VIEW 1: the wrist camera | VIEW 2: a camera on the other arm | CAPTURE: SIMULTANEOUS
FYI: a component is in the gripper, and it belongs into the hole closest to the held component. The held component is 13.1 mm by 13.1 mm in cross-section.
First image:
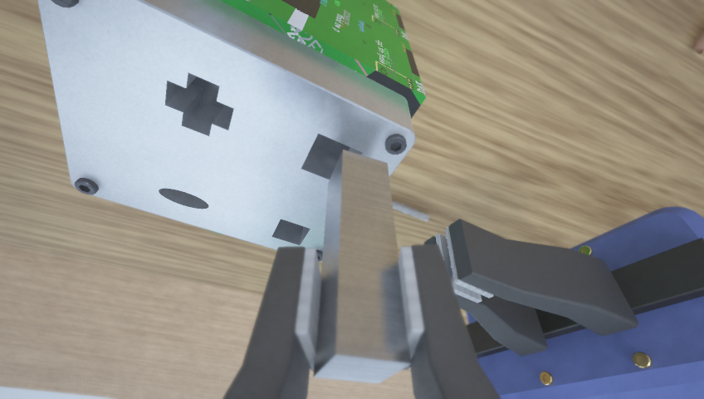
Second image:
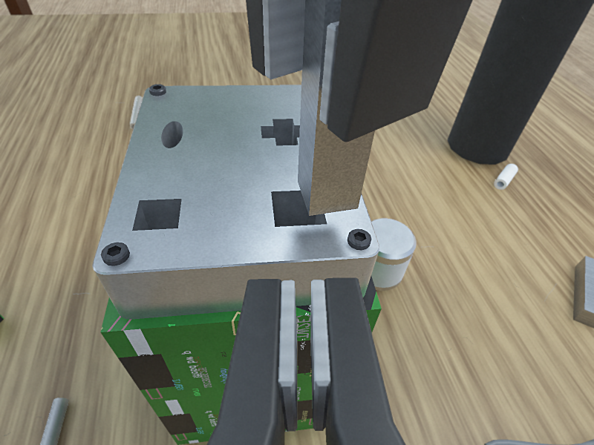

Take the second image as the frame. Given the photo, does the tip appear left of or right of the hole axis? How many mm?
7.6 mm right
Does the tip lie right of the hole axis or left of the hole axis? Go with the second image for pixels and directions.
right
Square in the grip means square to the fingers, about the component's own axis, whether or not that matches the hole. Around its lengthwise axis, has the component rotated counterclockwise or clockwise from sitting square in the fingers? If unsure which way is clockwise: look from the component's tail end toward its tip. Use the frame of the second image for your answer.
clockwise
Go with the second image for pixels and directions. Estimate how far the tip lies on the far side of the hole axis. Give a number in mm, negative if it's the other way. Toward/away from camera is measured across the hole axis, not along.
-4.3
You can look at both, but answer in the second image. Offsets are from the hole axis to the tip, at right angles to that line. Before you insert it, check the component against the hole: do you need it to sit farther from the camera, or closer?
Farther
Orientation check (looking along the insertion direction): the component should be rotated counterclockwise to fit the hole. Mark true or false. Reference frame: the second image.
False
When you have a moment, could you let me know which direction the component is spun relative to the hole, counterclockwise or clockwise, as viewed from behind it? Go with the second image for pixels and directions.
Counterclockwise
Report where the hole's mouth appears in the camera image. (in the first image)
[331, 160]
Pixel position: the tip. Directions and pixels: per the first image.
[356, 173]
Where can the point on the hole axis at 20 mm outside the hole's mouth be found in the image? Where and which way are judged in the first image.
[325, 205]
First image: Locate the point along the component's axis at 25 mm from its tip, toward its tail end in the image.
[357, 245]
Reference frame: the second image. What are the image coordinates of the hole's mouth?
[298, 207]
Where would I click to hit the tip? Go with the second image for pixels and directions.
[326, 194]
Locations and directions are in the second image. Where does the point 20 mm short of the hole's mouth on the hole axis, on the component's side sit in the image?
[302, 150]
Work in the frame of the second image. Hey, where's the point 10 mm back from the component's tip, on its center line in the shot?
[330, 165]
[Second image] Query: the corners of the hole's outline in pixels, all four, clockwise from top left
[271, 191], [318, 189], [327, 224], [274, 227]
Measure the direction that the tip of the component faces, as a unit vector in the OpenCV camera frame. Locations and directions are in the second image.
[-0.04, 0.65, 0.76]
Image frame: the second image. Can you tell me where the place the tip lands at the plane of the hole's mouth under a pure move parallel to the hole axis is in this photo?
[323, 220]
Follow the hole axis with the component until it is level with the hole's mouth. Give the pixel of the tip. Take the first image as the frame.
[357, 152]
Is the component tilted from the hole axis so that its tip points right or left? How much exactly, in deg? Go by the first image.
1° left
